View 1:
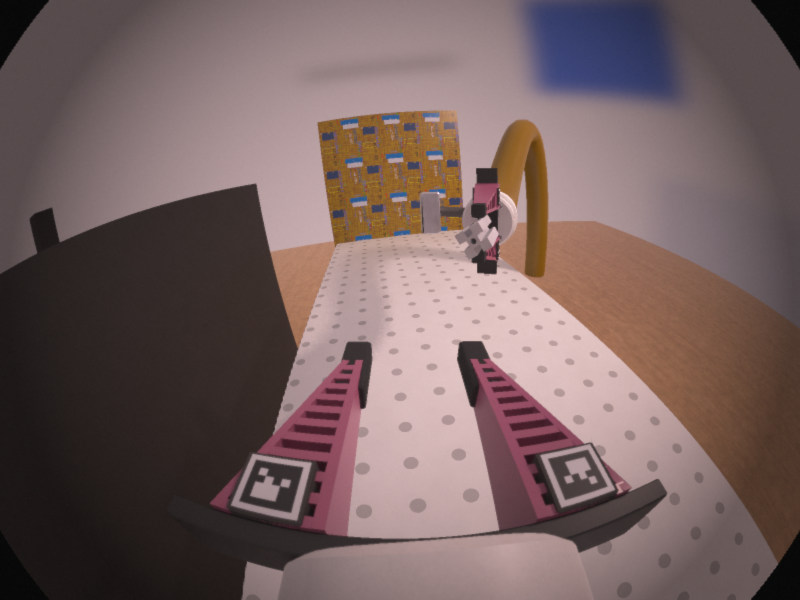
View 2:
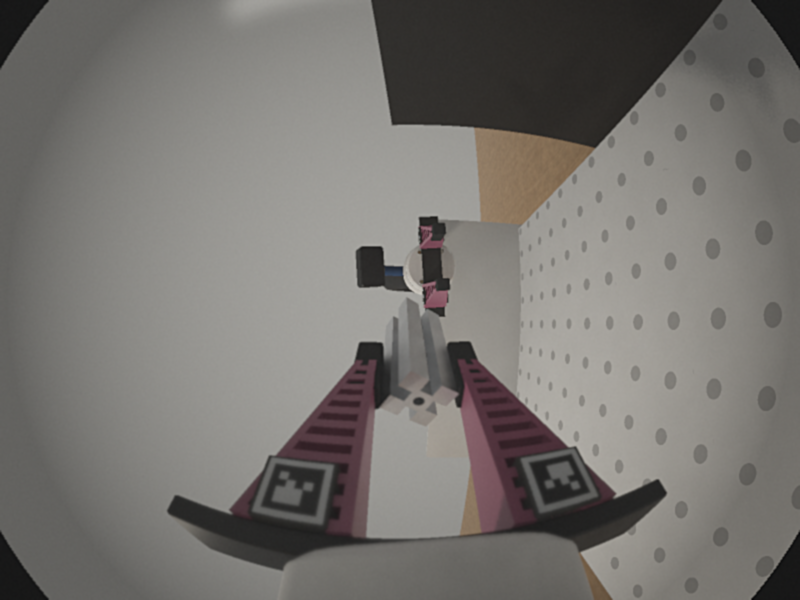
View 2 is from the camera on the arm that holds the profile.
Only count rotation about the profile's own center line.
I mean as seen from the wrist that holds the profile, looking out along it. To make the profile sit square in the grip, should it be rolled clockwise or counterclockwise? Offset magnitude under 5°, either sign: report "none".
Counterclockwise
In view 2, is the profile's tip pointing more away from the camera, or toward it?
Away
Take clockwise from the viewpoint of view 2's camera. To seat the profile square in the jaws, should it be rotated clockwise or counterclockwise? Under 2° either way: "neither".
Counterclockwise
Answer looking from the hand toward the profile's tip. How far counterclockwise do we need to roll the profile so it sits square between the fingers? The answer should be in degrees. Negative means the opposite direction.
32
